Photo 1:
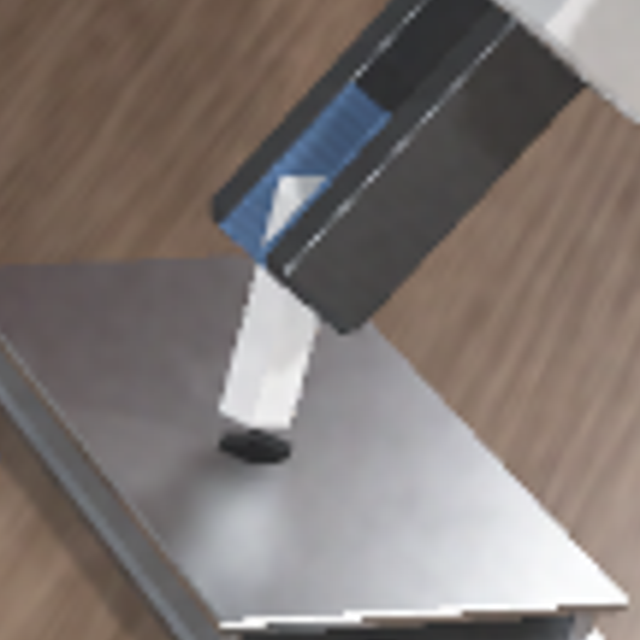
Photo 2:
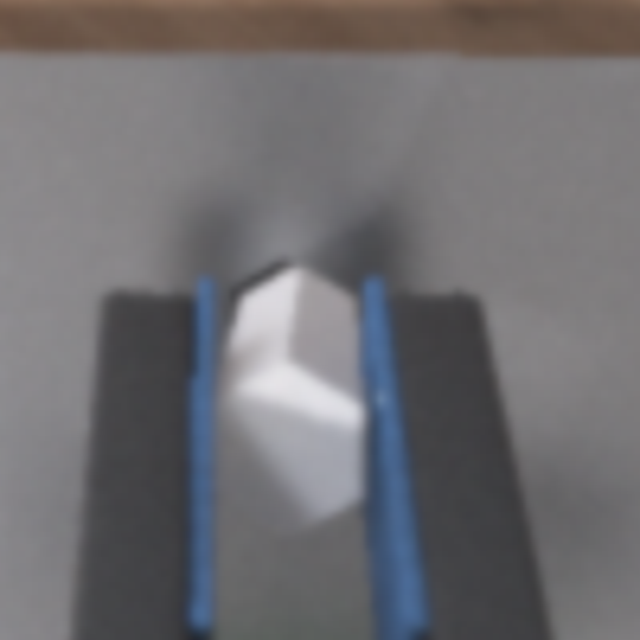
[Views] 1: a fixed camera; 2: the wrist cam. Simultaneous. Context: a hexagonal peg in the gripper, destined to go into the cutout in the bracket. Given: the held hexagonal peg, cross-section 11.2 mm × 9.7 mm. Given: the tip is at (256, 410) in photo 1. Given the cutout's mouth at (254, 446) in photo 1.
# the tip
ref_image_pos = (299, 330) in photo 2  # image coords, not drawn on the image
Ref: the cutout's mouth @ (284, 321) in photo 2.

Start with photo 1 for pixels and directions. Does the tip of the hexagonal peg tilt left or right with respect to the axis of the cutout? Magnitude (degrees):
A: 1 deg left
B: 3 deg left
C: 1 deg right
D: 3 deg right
B
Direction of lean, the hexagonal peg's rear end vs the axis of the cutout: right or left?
Right
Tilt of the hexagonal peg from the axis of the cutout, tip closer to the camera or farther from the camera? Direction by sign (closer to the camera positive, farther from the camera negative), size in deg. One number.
0
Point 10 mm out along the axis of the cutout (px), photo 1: (268, 382)
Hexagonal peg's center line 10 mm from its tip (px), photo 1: (273, 346)
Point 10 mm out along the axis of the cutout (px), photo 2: (283, 342)
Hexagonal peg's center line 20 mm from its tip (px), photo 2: (292, 391)
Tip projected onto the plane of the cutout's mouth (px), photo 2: (299, 320)
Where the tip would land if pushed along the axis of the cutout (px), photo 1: (250, 442)
